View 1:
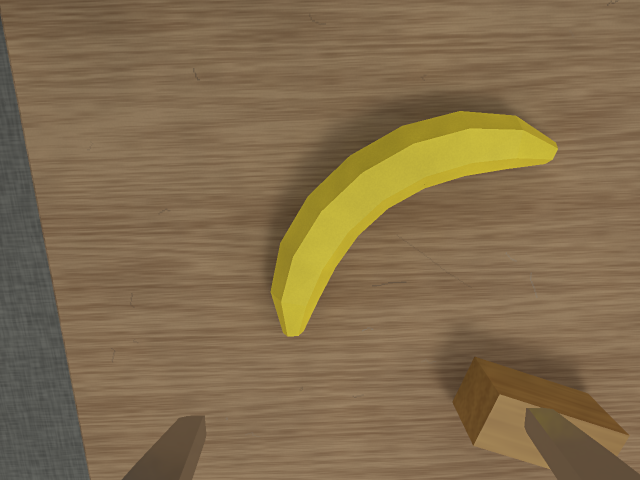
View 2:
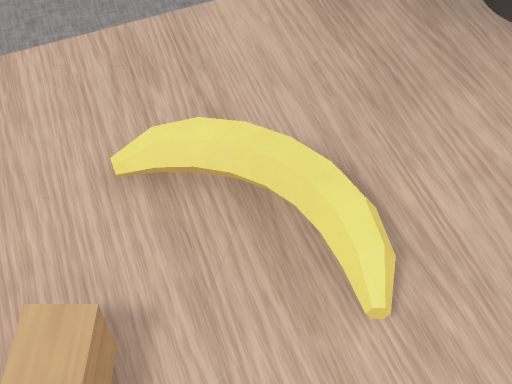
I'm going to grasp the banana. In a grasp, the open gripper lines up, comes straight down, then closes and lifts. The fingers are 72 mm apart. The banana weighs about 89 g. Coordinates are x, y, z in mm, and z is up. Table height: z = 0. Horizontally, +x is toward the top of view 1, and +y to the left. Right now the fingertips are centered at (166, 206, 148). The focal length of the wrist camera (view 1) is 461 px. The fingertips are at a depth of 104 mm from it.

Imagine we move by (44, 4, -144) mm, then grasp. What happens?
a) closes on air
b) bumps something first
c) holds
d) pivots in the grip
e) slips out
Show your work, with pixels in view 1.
Open fingertips: (256, 163) and (400, 160)
Their height above the table: 4 mm
Way in: a finger hits the banana at (409, 160).
Answer: b

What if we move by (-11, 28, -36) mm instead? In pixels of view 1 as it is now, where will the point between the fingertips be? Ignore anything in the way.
(261, 376)
